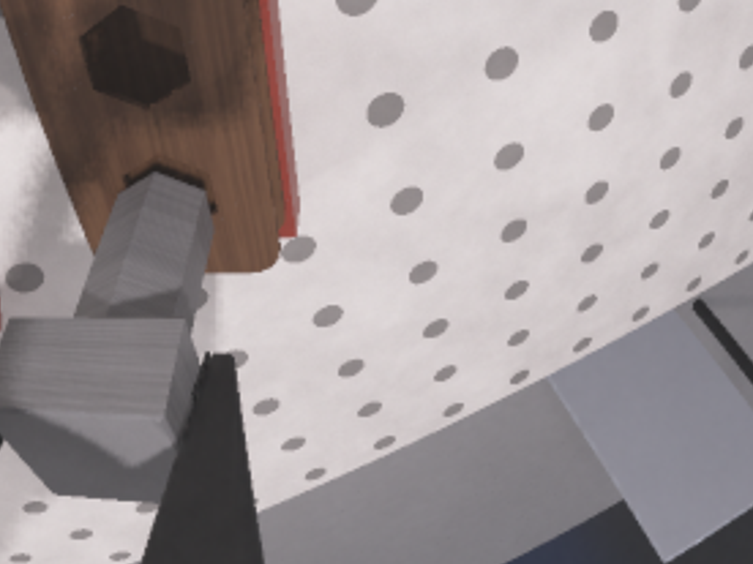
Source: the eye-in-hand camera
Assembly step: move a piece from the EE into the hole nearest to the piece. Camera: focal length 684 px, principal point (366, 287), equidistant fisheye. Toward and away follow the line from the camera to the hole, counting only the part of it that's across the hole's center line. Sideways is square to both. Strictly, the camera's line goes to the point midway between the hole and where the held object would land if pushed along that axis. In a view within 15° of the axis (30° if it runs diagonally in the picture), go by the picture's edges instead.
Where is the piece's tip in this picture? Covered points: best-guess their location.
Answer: (167, 209)
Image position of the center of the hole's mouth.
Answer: (170, 194)
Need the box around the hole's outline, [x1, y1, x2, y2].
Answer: [123, 155, 217, 229]
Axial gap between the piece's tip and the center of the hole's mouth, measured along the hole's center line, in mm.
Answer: 3.9 mm
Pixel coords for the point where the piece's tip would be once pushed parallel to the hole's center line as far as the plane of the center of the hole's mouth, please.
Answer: (169, 201)
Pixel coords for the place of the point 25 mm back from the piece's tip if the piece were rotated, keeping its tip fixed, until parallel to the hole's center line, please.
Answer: (150, 264)
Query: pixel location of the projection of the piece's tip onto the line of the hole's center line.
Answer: (167, 202)
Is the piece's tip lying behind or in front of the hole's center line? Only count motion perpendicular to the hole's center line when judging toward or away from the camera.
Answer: Behind
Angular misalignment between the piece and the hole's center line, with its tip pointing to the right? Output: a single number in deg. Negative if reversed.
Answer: 0
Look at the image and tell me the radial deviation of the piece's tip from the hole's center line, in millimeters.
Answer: 3.2 mm
